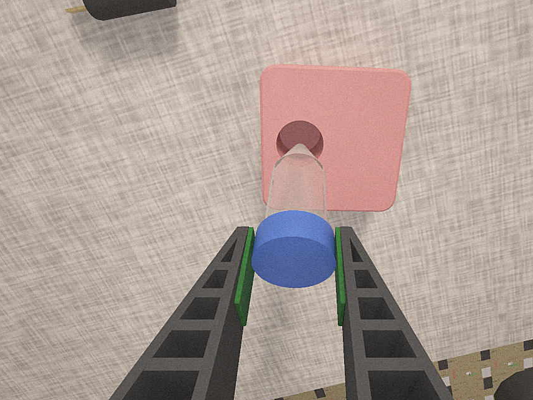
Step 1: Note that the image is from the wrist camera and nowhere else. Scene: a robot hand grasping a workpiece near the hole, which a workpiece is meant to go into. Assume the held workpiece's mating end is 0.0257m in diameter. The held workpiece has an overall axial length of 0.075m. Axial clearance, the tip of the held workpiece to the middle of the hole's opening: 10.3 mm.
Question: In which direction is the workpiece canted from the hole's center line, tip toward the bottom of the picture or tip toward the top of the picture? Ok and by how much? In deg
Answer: 19.8° up

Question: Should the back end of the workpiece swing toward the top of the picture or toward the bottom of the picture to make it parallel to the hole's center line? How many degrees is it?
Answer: 19.8° up

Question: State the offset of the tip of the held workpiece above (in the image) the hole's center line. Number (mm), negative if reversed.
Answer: 0.0

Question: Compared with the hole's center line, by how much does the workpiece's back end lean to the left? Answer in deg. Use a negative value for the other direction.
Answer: 2.2
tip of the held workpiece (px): [300, 148]
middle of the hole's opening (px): [300, 144]
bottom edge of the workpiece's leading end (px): [300, 153]
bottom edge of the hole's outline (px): [300, 166]
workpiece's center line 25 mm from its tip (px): [298, 177]
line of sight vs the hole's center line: 13.1°
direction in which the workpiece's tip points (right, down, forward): [0.00, -0.67, 0.75]
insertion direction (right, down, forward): [-0.04, -0.37, 0.93]
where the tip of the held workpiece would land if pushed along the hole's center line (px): [300, 144]
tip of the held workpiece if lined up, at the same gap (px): [300, 148]
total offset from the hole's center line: 0.0 mm
